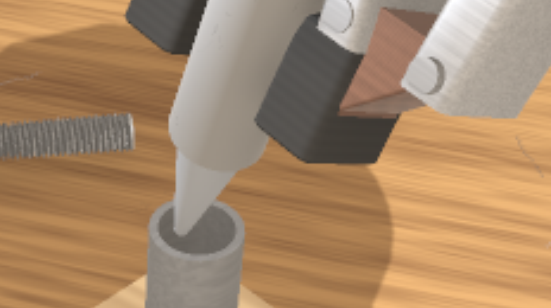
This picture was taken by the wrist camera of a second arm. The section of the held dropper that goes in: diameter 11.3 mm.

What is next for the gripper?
Swing the held dropper's rear end 10° left and 11° to the far side, pivoting on its leading end. Shift the held dropper 2.4 mm right and 2.4 mm to the far side. Then push it straight in.
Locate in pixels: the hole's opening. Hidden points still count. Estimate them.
(197, 228)
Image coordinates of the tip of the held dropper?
(181, 230)
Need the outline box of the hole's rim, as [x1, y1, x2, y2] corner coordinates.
[158, 202, 236, 254]
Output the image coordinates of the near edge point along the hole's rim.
(195, 254)
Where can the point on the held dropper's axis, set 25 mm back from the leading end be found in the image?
(218, 129)
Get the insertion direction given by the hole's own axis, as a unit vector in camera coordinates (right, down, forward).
[-0.03, 0.76, 0.65]
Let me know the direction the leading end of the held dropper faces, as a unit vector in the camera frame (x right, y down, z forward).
[-0.20, 0.60, 0.78]
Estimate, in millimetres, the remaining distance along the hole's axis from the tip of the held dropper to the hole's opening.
1.5 mm
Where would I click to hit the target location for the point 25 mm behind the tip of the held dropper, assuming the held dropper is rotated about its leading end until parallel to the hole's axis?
(189, 101)
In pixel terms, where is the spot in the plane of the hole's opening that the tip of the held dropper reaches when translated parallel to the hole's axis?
(180, 237)
